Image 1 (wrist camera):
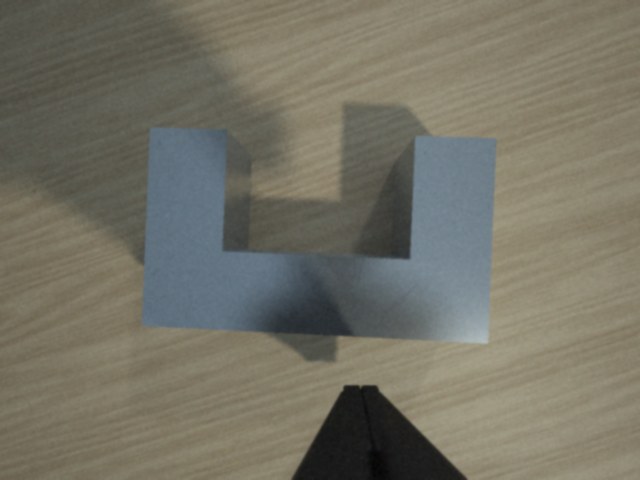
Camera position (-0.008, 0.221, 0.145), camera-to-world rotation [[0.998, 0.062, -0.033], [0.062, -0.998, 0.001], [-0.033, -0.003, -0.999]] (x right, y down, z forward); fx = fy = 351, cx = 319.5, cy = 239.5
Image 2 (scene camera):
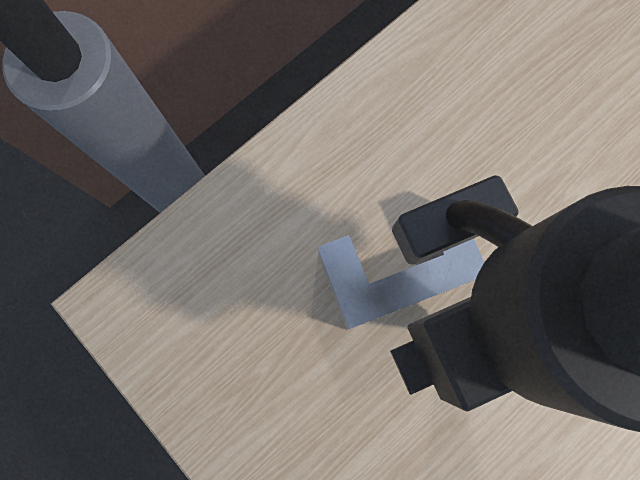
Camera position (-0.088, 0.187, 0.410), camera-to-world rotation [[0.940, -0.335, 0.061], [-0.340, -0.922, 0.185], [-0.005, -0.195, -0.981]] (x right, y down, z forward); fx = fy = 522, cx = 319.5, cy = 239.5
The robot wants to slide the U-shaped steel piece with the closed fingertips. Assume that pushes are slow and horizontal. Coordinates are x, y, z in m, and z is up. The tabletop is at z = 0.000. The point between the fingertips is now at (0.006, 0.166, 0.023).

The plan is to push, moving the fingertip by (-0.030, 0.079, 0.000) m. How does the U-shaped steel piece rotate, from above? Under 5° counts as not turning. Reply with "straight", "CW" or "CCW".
straight
